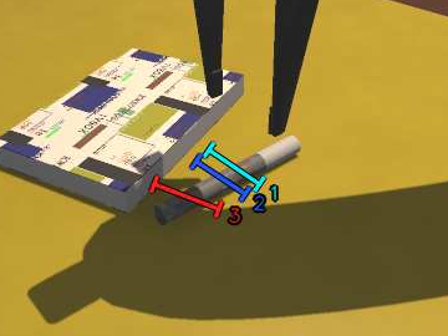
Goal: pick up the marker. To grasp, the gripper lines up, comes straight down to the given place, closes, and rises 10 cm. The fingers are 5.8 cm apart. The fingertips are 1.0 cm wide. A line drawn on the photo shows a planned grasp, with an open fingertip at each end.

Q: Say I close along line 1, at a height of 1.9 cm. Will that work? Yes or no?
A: No
